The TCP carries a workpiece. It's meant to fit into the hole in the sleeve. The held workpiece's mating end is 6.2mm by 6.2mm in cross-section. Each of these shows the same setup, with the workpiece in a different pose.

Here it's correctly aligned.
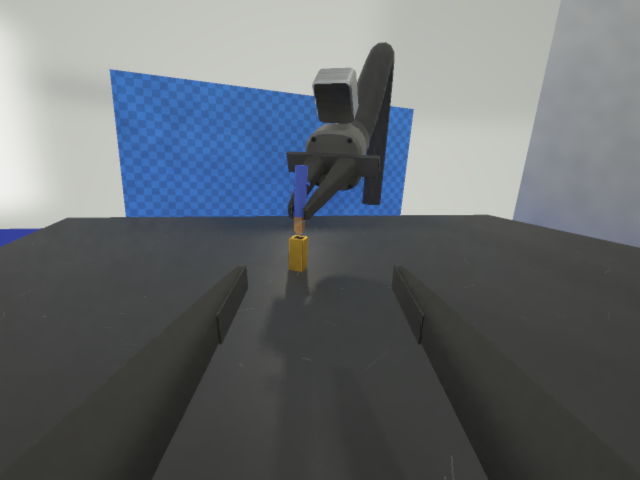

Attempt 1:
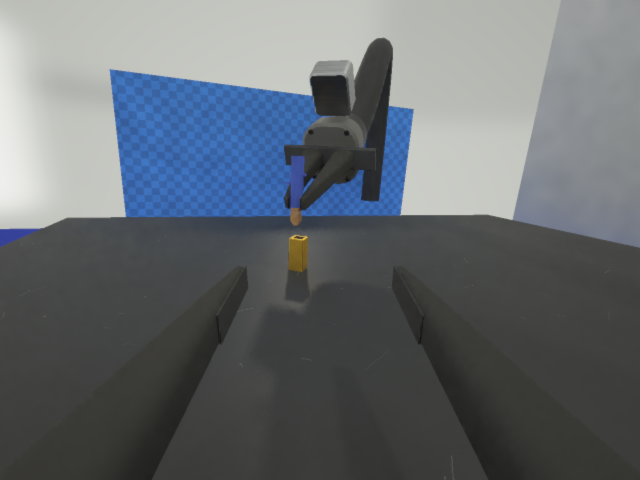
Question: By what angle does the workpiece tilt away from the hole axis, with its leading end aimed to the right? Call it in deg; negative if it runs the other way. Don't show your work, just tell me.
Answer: 0

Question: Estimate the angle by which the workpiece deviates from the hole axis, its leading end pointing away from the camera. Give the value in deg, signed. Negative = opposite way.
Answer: 0

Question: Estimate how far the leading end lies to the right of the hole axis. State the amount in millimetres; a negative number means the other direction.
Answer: -2.7
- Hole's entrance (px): (298, 237)
